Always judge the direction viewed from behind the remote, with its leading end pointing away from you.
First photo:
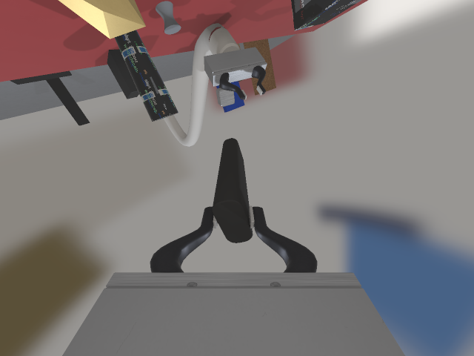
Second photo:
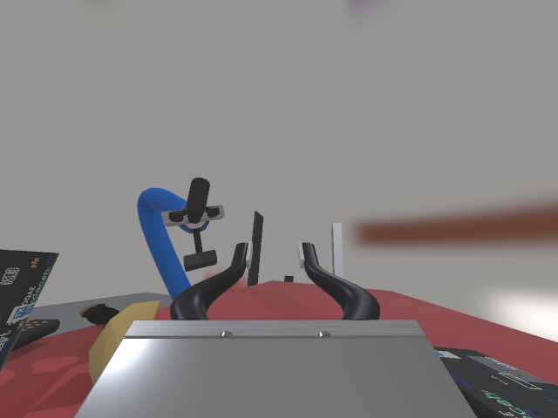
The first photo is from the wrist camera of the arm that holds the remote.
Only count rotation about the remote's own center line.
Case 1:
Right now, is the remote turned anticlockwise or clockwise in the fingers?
anticlockwise
